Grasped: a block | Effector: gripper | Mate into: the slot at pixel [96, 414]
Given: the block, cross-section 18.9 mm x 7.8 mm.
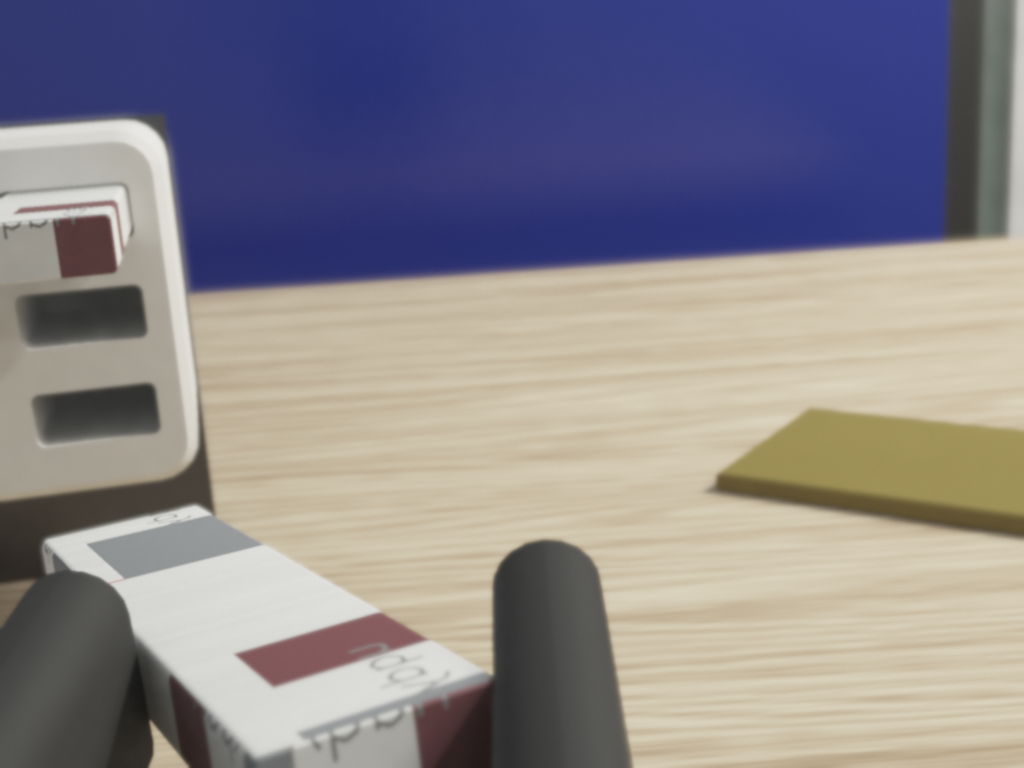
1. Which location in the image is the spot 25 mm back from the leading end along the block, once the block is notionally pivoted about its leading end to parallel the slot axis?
(117, 642)
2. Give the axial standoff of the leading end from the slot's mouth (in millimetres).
67.9
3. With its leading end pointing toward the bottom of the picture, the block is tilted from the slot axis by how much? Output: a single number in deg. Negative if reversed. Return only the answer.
7.4
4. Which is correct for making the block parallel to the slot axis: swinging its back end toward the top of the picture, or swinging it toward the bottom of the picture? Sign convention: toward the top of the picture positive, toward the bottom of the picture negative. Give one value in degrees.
-7.4
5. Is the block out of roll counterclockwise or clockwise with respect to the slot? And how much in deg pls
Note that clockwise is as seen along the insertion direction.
0.8° counterclockwise
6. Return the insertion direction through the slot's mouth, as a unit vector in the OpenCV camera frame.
[-0.24, -0.23, 0.94]
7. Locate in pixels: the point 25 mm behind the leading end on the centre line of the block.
(185, 601)
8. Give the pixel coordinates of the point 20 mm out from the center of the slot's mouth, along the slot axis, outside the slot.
(88, 448)
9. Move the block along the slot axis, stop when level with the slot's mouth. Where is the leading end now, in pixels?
(143, 410)
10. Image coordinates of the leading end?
(127, 553)
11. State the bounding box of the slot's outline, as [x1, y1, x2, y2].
[29, 381, 162, 448]
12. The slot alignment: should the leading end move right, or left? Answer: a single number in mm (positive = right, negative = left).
-7.6
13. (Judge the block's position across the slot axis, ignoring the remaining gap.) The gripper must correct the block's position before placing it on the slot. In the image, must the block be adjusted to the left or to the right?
To the left
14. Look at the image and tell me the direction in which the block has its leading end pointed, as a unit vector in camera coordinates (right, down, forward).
[-0.49, -0.08, 0.87]
